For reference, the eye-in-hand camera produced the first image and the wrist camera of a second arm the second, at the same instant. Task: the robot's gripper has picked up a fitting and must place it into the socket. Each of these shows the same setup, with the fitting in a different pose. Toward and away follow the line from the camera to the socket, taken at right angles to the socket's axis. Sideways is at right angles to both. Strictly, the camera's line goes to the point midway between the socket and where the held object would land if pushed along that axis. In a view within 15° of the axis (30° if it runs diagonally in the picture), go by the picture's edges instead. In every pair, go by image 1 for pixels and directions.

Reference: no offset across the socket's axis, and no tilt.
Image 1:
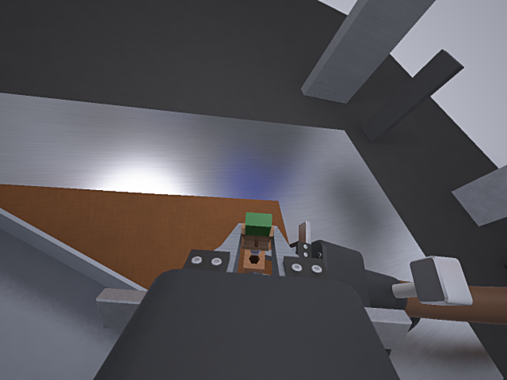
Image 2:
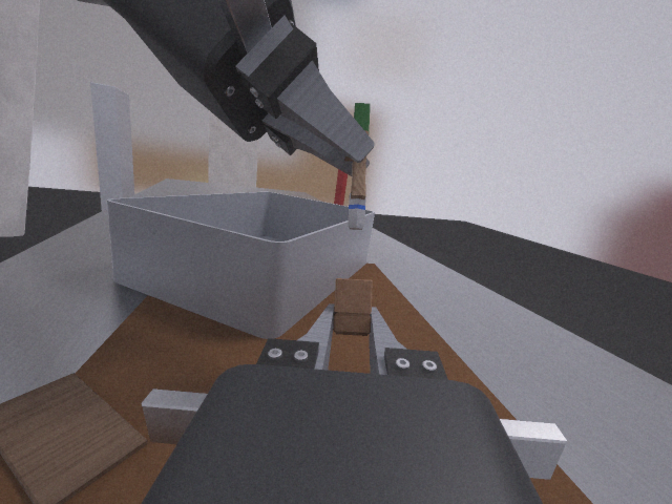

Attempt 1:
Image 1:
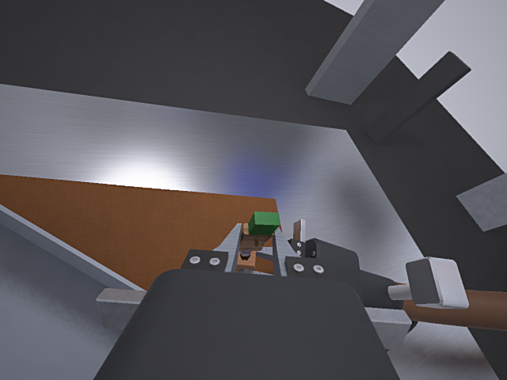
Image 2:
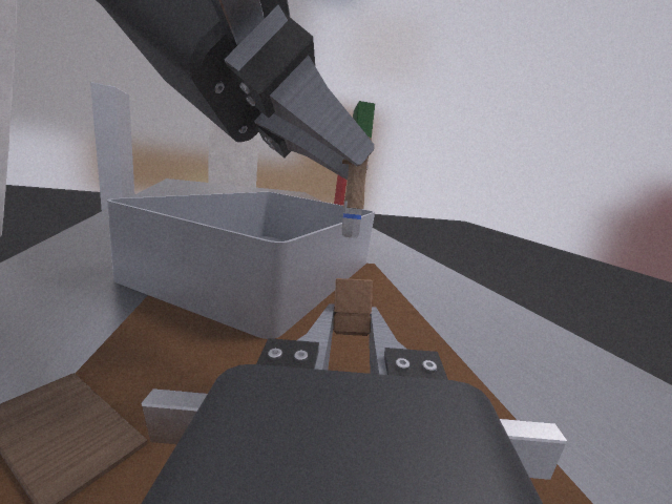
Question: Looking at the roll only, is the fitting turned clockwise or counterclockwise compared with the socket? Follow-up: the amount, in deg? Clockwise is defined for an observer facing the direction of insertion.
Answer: Counterclockwise, 9°
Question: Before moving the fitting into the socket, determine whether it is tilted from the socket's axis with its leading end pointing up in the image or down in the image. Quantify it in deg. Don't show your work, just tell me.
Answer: Down, 2°
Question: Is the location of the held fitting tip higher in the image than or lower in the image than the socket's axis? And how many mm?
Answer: Lower, 3 mm

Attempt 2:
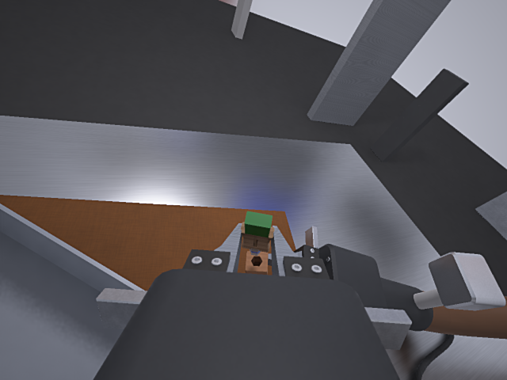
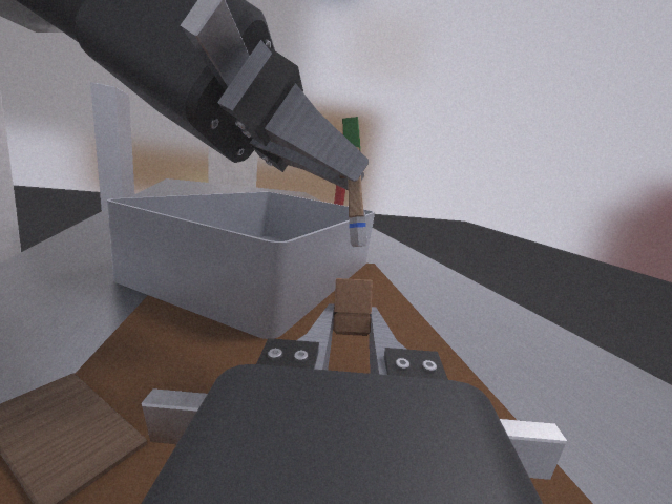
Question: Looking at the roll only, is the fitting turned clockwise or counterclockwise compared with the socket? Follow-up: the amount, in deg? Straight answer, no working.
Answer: Clockwise, 6°
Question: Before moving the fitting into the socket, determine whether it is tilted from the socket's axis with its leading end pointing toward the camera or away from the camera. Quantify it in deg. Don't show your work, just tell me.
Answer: Away, 7°
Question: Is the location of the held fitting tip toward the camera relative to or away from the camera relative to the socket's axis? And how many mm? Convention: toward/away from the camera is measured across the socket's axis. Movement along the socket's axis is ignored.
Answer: Away, 2 mm

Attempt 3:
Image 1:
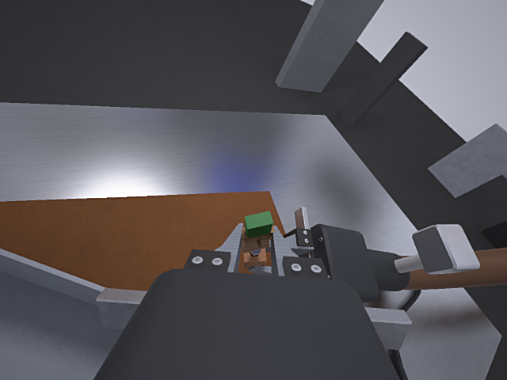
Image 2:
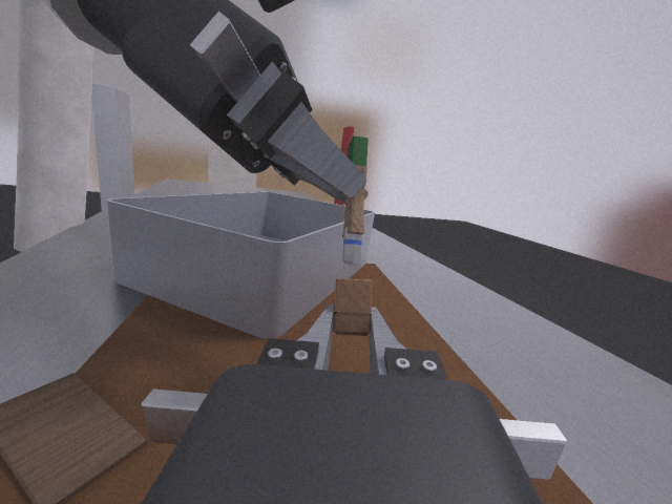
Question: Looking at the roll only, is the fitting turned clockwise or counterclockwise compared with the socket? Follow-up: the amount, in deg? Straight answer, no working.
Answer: Counterclockwise, 11°
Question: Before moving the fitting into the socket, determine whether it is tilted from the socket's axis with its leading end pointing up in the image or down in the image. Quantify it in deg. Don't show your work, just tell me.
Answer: 0°
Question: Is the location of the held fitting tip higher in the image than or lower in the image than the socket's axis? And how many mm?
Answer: Lower, 1 mm

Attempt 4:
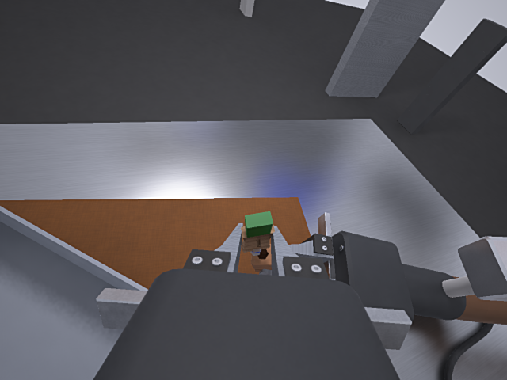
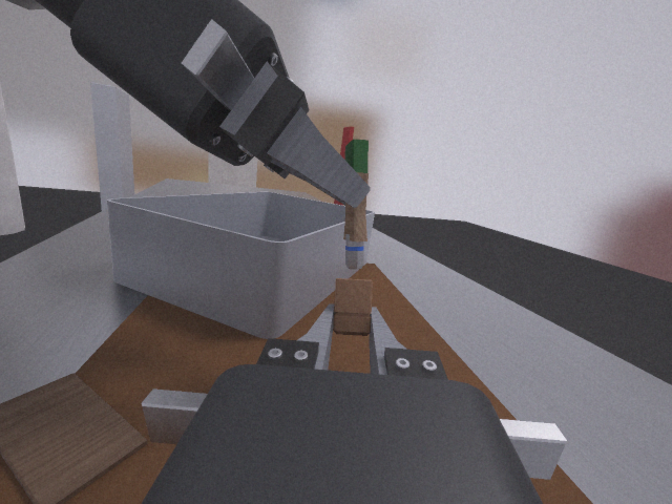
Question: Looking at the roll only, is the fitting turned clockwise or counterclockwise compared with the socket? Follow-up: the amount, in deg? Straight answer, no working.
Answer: Counterclockwise, 15°
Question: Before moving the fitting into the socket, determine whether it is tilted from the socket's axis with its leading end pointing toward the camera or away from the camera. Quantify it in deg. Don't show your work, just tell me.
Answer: Away, 7°
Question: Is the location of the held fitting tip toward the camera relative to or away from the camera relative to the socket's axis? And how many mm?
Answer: Away, 3 mm

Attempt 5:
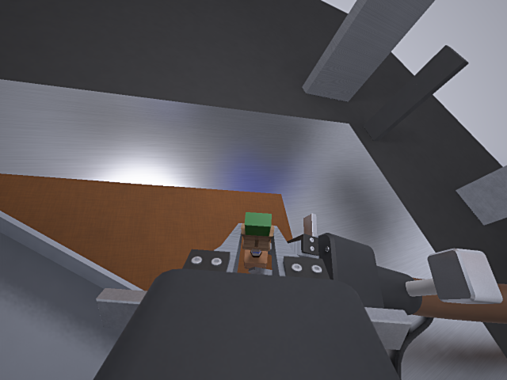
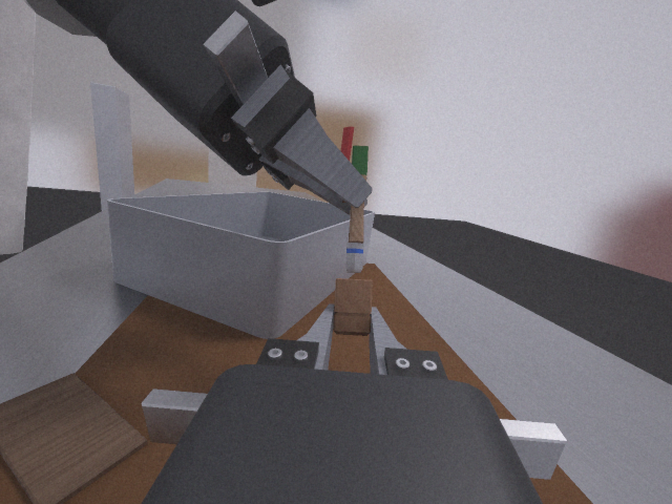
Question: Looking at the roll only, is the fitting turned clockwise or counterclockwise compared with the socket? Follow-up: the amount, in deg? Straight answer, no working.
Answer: 0°
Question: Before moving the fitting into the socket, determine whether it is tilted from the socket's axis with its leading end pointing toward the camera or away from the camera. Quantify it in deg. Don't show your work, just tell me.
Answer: 0°
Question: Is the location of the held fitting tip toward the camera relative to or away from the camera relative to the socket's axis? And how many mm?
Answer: 0 mm
